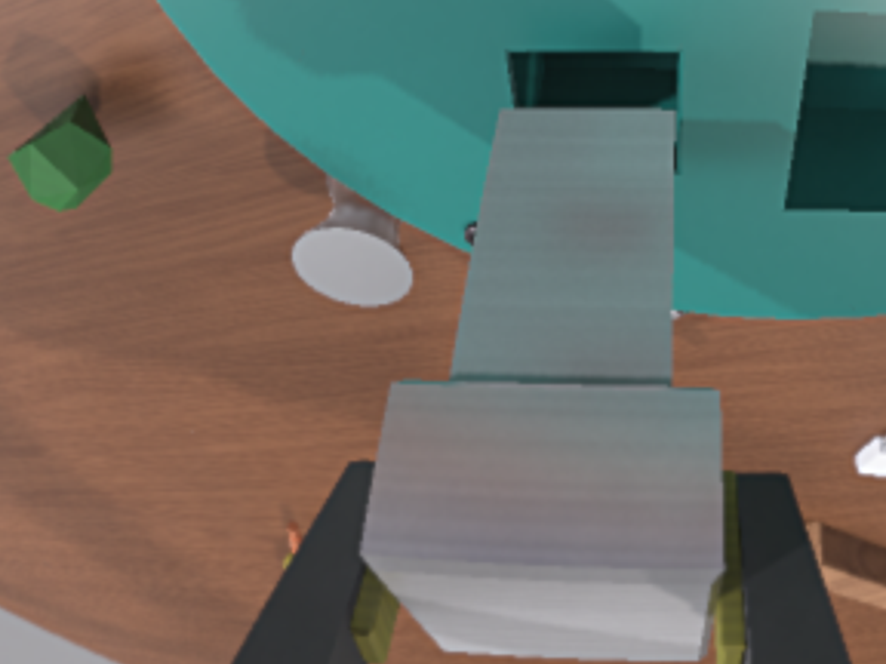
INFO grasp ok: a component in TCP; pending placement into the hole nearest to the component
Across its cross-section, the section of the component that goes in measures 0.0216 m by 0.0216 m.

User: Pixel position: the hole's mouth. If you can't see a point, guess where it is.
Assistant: [597, 116]
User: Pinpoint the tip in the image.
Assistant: [591, 166]
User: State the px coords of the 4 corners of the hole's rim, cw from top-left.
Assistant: [509, 54], [679, 54], [677, 172], [527, 171]
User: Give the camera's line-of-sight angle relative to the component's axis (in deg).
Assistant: 46
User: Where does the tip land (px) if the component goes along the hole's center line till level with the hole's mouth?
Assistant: [596, 115]
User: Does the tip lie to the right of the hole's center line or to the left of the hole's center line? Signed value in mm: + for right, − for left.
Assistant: -0.2
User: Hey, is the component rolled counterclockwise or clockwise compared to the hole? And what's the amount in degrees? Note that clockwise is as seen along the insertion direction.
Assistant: 0°
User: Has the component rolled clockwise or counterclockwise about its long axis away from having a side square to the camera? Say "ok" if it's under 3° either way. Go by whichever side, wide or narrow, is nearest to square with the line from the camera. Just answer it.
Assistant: Counterclockwise
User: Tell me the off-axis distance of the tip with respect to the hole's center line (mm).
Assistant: 0.2
